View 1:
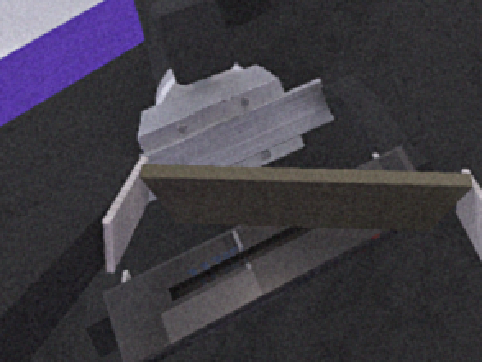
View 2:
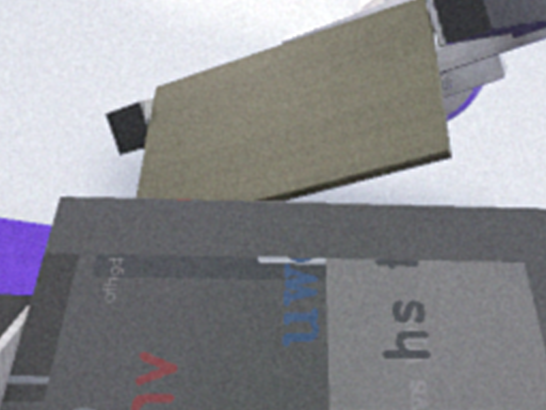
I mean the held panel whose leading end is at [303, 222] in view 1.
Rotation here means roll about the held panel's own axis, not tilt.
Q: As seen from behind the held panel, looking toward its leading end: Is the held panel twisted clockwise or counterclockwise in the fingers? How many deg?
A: 0 degrees

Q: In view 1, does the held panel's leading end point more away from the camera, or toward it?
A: away

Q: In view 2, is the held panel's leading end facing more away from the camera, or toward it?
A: toward
